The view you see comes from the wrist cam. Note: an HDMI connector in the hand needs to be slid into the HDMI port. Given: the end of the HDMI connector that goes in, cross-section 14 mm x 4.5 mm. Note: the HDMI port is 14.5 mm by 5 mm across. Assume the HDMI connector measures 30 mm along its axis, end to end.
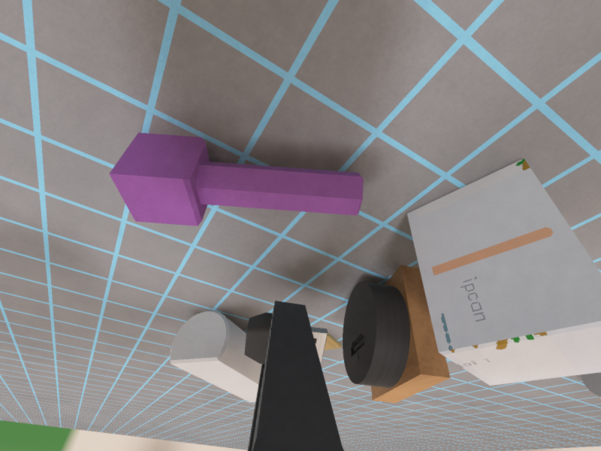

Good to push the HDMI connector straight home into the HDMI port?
No. Swing the HDMI connector's rear end 4.0 degrees toward the camera, pivoting on its tip. Roll it 28.5 degrees clockwise, as seen from its rear end. Move the HDMI connector 1.5 mm up in the image and 3.7 mm toward the camera. Then push it straight in.
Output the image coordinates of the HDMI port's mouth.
[357, 344]
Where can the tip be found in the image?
[324, 344]
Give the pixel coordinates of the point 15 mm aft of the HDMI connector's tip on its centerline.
[285, 340]
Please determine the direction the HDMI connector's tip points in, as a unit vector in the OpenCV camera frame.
[0.99, 0.12, 0.06]
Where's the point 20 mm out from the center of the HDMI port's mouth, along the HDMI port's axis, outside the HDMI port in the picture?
[305, 337]
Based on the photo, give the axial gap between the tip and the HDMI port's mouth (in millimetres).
11.8
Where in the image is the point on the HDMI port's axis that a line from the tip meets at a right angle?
[327, 340]
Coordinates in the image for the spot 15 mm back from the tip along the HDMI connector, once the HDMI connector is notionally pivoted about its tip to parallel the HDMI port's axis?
[285, 339]
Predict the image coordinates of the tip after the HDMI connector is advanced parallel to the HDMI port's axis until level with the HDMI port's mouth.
[353, 348]
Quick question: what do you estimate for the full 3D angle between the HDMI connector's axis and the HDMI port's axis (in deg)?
4.3
